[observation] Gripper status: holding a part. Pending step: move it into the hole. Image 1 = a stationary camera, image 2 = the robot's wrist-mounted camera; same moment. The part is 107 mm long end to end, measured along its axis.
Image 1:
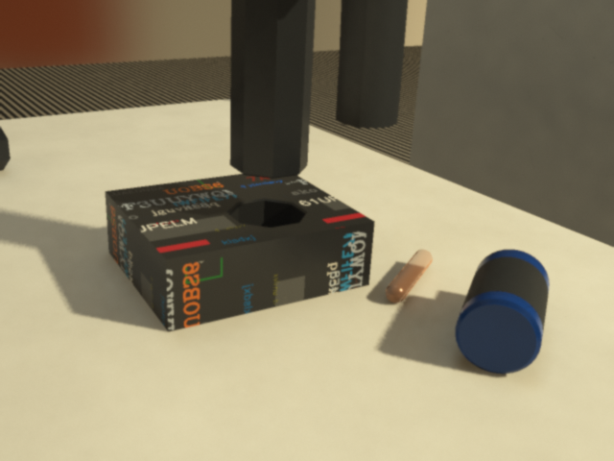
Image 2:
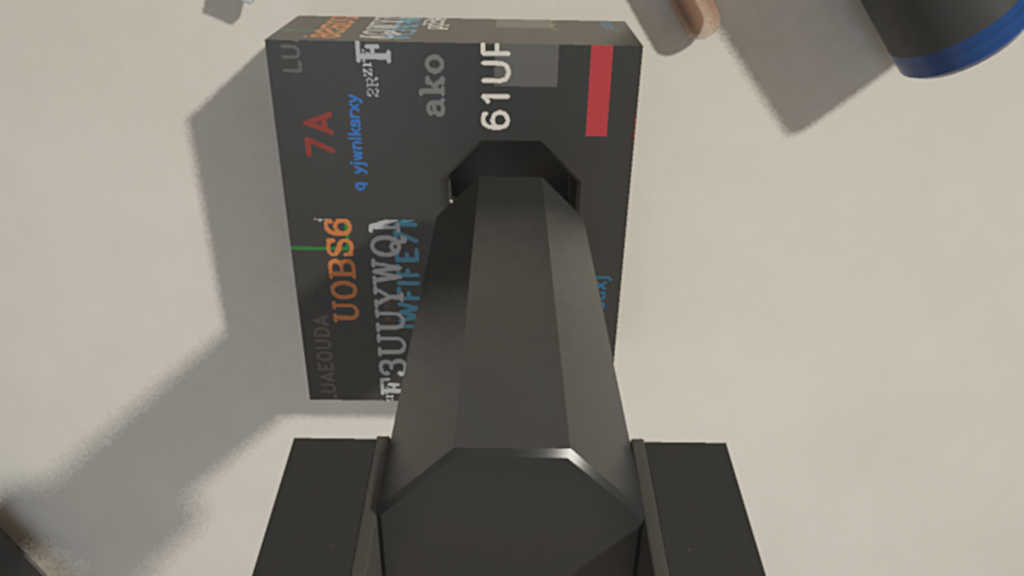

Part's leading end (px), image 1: (269, 166)
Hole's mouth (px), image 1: (267, 212)
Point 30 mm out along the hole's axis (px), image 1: (268, 159)
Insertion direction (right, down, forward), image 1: [-0.05, 0.92, 0.38]
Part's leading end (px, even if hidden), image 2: (509, 243)
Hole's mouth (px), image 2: (509, 207)
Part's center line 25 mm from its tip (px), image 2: (509, 288)
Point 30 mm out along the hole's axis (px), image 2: (510, 251)
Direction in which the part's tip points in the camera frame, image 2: [0.00, -0.47, 0.88]
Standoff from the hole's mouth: 25.7 mm
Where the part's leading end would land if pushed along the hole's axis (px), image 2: (509, 206)
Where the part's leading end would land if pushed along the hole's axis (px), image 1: (267, 212)

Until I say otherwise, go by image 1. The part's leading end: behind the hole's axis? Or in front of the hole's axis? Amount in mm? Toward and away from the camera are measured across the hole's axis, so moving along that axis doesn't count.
0.3 mm behind
